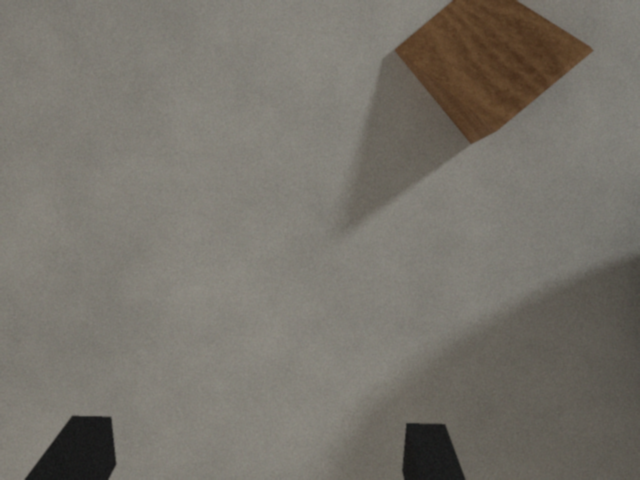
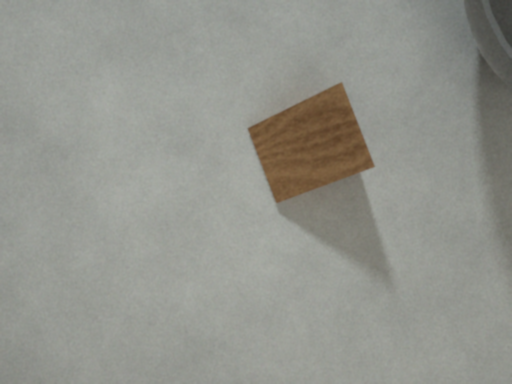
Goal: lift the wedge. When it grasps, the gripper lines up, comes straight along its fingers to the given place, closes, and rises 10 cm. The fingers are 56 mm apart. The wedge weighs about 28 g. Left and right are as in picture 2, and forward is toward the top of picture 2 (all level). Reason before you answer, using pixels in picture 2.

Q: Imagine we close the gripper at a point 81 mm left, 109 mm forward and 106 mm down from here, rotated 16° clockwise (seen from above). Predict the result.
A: Open fingertips: (278, 194) and (339, 111)
Their height above the table: 24 mm
Way in: a finger hits the wedge at (352, 111).
Answer: A finger hits the wedge on the way in.
